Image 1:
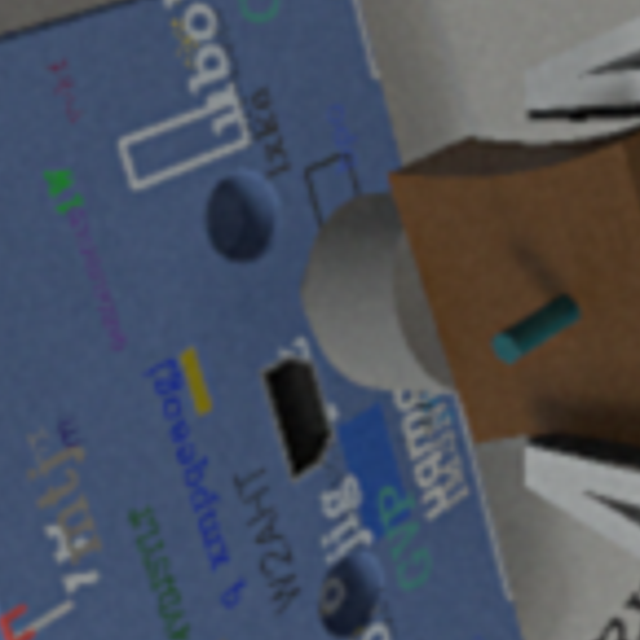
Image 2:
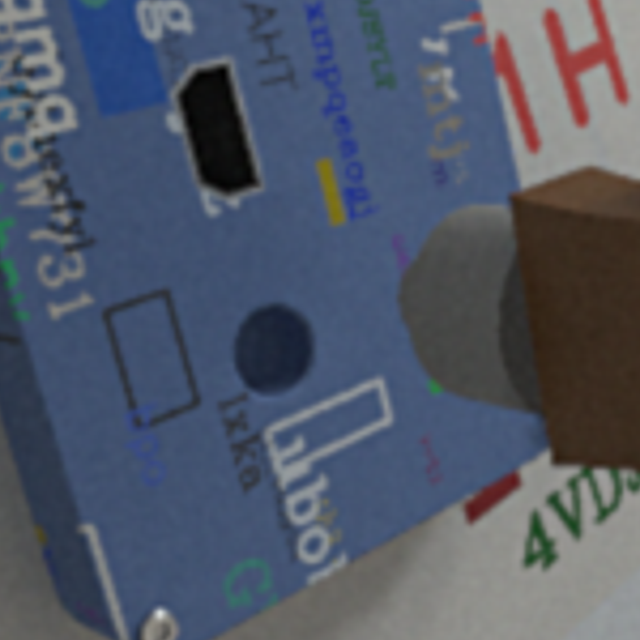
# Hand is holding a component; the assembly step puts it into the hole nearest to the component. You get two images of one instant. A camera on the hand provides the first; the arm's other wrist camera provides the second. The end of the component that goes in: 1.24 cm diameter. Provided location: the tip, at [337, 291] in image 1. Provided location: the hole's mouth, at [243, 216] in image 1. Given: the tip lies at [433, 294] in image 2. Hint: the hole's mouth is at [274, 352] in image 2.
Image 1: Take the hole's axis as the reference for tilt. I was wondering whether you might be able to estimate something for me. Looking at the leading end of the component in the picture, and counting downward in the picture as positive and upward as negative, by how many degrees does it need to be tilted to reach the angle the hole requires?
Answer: -4.2°
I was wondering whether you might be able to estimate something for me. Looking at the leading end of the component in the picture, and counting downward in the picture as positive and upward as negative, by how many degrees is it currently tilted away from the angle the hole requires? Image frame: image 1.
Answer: +4.2°
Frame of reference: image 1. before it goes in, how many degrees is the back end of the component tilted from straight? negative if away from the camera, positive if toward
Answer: +2.8°
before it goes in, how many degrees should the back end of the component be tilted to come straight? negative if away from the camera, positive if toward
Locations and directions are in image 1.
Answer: -2.8°
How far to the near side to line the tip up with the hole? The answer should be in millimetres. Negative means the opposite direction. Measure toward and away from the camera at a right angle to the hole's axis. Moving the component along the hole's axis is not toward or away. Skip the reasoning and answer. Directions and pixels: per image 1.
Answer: -5.4
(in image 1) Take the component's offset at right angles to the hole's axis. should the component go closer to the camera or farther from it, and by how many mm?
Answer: farther from the camera, 5.4 mm
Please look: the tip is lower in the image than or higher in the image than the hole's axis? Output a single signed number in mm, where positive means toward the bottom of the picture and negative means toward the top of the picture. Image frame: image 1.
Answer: 9.5
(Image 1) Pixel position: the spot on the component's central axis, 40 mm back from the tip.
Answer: [577, 286]
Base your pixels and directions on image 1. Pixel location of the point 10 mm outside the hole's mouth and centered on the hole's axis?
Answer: [286, 218]
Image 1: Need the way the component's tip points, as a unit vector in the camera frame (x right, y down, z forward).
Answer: [-0.63, 0.08, 0.77]
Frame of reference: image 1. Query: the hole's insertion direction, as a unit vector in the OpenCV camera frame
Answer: [-0.67, 0.00, 0.75]
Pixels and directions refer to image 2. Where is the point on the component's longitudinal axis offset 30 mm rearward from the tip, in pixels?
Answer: [608, 322]
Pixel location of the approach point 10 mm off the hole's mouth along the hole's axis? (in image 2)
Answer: [313, 356]
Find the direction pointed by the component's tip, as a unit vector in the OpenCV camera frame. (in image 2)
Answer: [-0.68, -0.08, 0.73]
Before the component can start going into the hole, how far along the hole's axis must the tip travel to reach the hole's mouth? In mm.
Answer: 28.1 mm
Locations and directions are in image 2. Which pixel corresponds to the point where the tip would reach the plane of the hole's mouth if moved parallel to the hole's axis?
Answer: [313, 290]
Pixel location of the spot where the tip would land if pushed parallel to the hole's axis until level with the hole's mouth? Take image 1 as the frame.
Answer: [209, 279]
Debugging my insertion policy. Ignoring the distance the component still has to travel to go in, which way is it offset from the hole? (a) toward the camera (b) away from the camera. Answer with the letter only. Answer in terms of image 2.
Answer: b
